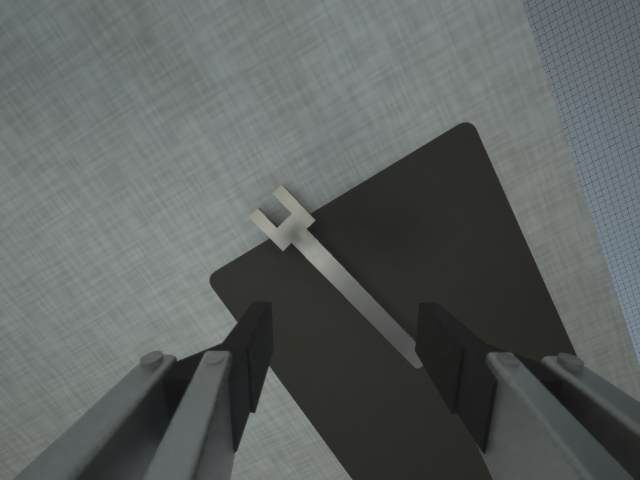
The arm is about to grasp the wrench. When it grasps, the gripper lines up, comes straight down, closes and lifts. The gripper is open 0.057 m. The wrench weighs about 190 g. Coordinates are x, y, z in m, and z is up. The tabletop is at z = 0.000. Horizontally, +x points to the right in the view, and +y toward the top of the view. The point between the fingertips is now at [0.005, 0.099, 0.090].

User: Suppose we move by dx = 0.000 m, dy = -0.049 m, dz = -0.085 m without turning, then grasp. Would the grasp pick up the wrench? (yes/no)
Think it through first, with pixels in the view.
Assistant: Open fingertips: [295, 324] and [369, 325]
Their height above the table: 0.006 m
Way in: a finger hits the wrench at [371, 314].
Answer: no

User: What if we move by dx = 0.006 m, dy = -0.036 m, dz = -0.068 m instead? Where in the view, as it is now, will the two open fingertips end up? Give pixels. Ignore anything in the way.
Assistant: [301, 320] and [383, 320]

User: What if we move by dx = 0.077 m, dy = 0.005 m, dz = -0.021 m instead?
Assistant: [443, 293] and [563, 293]
